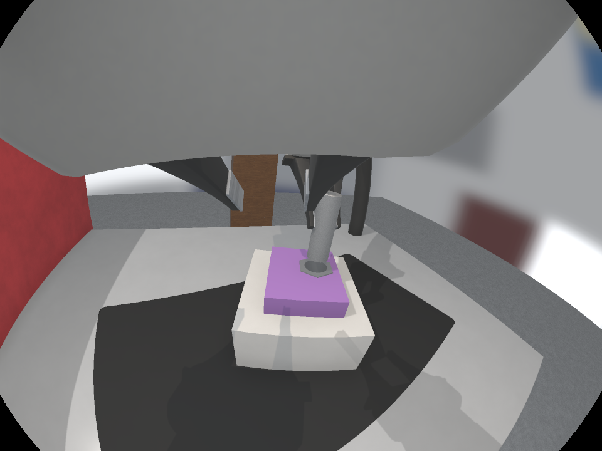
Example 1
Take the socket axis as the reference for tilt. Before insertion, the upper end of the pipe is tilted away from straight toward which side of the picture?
Right
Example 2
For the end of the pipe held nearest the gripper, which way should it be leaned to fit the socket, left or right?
left
